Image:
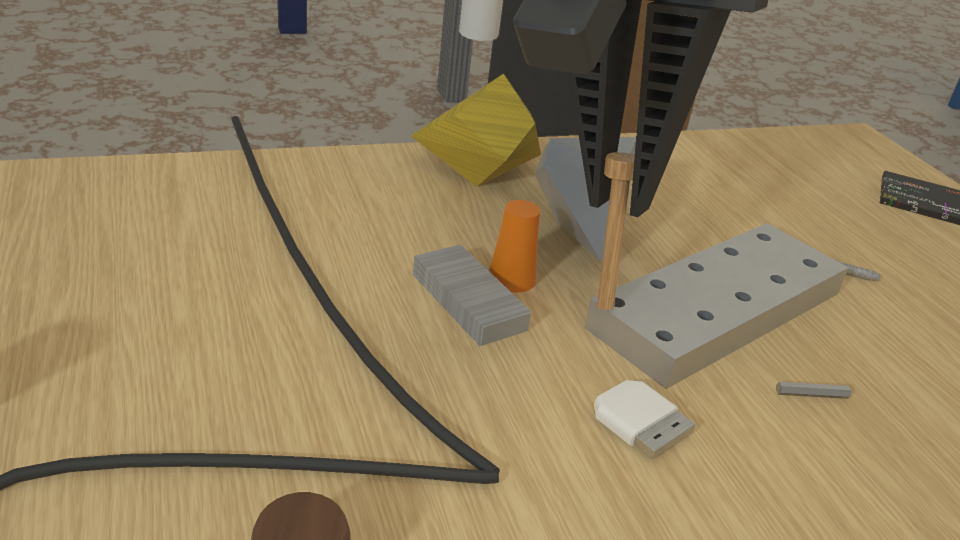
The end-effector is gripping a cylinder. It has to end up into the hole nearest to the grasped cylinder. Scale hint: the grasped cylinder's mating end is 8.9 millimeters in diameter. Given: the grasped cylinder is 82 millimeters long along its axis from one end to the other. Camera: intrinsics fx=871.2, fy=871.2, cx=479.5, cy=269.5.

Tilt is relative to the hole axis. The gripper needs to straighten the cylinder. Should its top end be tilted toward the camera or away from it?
toward
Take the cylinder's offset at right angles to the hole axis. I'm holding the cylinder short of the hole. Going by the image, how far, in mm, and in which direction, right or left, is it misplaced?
5.3 mm, left
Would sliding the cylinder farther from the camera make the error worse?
No
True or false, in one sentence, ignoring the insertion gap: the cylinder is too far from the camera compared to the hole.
False, it is not too far from the camera.
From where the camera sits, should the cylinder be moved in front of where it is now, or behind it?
behind
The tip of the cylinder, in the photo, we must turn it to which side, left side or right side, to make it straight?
left
